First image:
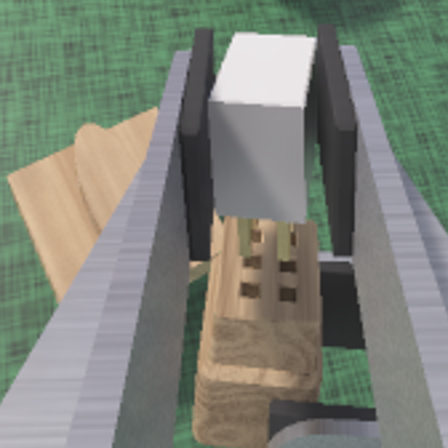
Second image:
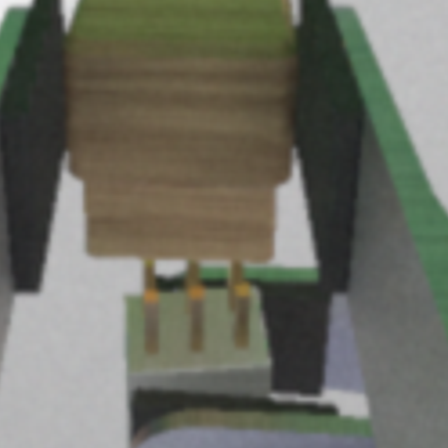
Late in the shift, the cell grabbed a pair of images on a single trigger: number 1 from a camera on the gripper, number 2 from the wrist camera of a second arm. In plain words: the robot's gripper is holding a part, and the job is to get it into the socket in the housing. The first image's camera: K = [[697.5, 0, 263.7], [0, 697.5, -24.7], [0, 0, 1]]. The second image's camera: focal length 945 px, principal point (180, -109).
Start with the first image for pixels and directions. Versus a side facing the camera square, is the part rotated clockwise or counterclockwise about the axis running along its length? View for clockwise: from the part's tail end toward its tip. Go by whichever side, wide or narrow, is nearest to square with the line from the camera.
Clockwise
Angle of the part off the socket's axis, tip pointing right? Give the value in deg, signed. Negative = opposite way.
7
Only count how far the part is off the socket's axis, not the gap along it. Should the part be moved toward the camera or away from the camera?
away from the camera
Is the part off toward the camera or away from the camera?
toward the camera
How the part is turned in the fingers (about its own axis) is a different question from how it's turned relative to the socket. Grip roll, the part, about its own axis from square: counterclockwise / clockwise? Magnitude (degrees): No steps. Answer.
Clockwise, 10°
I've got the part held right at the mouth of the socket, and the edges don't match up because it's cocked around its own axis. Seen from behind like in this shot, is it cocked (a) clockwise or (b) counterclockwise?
a
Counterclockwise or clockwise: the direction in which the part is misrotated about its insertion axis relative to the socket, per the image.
clockwise
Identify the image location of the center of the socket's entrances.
(269, 262)
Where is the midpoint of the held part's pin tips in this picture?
(270, 226)
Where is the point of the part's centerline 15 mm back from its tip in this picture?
(268, 136)
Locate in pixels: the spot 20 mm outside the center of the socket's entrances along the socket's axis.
(285, 149)
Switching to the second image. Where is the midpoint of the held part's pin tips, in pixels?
(194, 274)
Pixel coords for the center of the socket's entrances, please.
(182, 218)
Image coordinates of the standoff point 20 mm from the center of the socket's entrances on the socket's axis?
(181, 363)
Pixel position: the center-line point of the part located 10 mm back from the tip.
(194, 337)
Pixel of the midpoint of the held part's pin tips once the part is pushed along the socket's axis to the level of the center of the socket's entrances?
(195, 214)
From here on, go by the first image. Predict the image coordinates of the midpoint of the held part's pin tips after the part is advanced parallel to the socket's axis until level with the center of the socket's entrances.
(265, 269)
